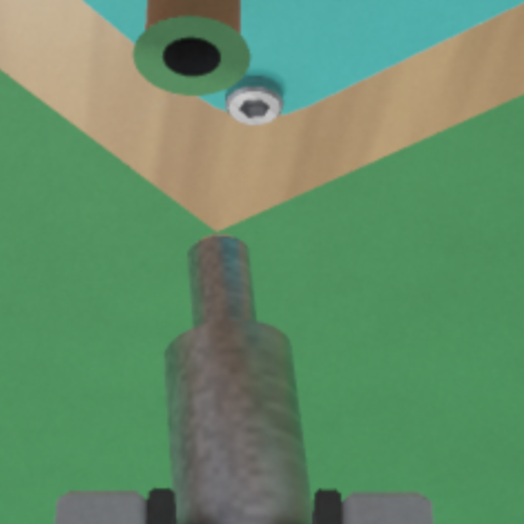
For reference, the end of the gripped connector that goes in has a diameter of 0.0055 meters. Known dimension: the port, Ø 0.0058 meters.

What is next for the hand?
Swing the gripped connector's tail end 6 deg to the left, pivoting on its tip. Move the gripped connector 3 mm to the left. Then push it straight in.
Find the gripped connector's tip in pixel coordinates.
(217, 246)
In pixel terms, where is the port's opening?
(191, 56)
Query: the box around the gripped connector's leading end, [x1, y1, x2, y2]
[195, 233, 239, 258]
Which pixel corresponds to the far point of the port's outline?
(191, 76)
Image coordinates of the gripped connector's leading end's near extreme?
(218, 233)
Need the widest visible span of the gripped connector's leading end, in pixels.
43
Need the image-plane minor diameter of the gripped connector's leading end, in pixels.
25
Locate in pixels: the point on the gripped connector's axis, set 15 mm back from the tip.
(231, 396)
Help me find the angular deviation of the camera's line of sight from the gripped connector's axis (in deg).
55
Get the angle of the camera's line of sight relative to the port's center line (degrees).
48
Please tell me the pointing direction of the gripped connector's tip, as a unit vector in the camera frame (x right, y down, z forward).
[-0.10, -0.77, 0.64]
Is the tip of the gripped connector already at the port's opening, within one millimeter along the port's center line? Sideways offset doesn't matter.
No
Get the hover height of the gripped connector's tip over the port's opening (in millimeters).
23
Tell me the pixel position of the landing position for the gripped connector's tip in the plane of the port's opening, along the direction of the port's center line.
(221, 55)
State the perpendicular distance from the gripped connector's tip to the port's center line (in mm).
3
